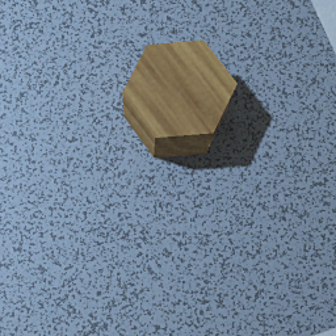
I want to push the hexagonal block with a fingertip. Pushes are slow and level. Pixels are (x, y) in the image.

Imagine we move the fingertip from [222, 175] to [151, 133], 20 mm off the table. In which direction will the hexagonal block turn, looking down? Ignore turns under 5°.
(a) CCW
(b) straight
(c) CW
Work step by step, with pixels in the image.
In the image, it goes mostly left.
The center of mass is at [177, 101]. Projected to the push's height, it's at [178, 97].
The push's line passes below the center of mass.
Pushing left, below the center of mass, turns it clockwise.
Answer: c
